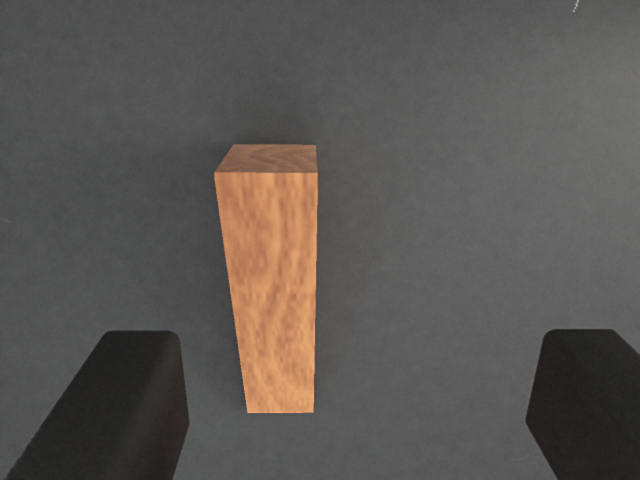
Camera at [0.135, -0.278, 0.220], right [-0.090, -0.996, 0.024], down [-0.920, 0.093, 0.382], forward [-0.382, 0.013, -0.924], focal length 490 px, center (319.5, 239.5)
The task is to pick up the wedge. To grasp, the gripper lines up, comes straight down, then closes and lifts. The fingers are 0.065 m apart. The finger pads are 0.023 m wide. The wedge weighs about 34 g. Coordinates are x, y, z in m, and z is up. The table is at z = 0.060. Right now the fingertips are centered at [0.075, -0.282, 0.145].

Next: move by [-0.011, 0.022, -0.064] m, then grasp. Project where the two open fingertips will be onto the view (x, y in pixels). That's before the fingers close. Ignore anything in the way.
[169, 283] and [373, 282]

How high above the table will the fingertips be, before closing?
0.020 m

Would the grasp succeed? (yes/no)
yes

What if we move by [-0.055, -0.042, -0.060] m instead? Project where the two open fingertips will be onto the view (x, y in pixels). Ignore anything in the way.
[380, 387] and [568, 385]

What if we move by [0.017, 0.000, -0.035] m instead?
[205, 227] and [476, 227]

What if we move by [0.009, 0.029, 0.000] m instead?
[14, 352] and [374, 350]

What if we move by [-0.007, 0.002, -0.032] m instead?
[213, 318] and [468, 318]

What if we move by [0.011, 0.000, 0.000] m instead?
[174, 327] and [535, 326]
